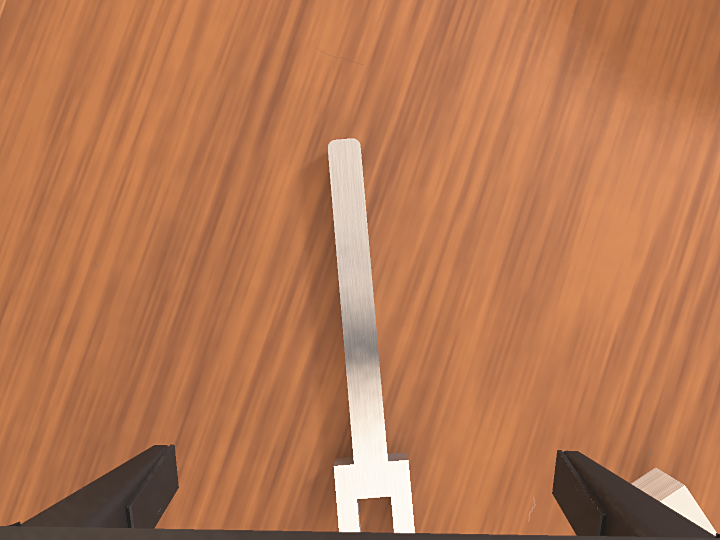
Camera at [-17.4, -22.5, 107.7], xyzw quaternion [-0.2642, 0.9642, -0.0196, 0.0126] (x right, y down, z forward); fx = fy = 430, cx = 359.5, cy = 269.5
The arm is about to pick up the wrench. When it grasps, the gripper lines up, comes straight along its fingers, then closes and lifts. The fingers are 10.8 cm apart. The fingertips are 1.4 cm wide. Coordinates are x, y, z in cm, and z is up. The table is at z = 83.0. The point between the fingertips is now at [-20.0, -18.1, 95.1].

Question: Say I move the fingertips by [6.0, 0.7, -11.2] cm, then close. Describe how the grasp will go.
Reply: A finger hits the wrench on the way in.

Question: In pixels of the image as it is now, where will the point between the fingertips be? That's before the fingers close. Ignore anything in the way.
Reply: [264, 337]

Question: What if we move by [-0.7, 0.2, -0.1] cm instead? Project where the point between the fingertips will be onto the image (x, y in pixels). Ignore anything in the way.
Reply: [382, 487]

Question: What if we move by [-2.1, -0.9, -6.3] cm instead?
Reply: [416, 414]
